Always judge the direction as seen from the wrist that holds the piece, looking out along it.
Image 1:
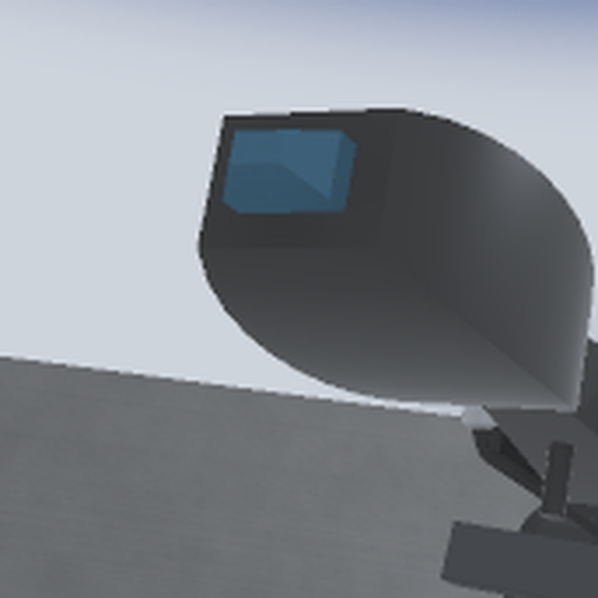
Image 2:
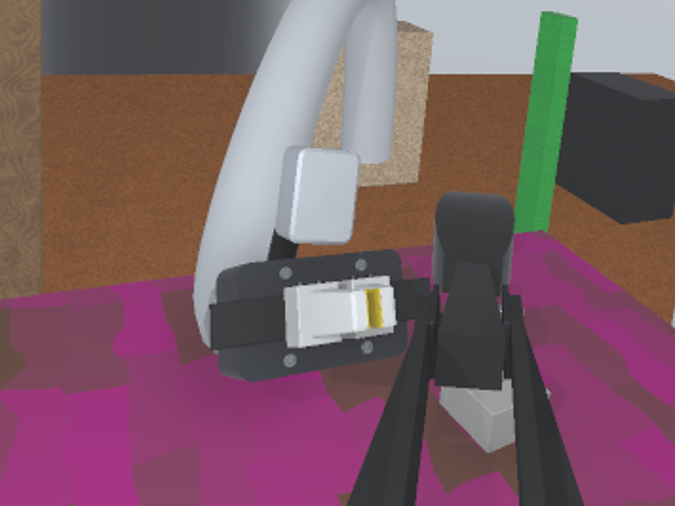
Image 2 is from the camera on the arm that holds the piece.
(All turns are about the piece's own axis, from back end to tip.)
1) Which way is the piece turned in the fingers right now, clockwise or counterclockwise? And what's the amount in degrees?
clockwise, 4.6°

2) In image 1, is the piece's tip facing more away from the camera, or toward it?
toward
